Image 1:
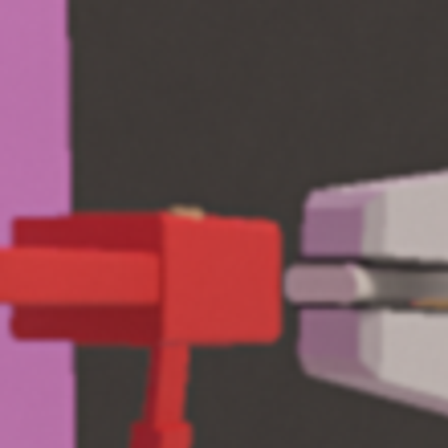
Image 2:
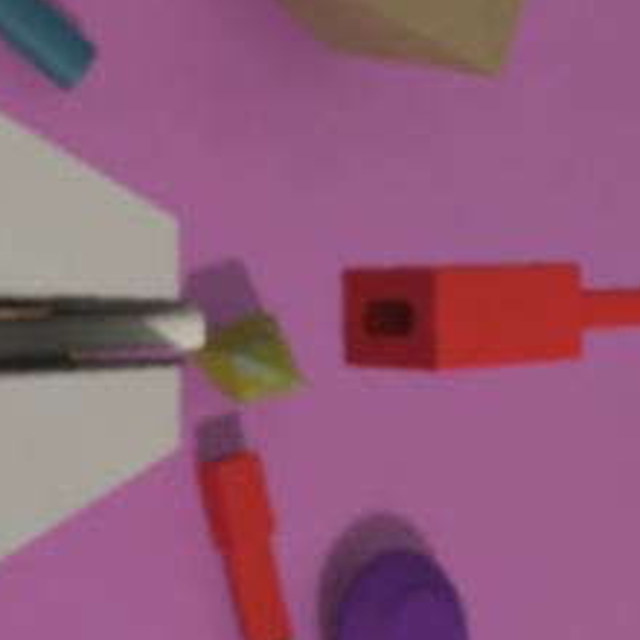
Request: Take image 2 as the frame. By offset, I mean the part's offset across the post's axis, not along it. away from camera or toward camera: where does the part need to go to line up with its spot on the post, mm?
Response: toward camera, 2.6 mm
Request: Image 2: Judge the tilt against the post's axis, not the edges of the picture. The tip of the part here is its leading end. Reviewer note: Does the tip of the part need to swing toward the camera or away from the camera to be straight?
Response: The tip needs to swing 5° away from the camera.
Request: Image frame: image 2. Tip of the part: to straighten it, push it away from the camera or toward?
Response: Away
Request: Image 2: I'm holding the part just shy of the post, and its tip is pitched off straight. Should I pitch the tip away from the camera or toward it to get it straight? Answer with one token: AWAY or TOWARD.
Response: AWAY
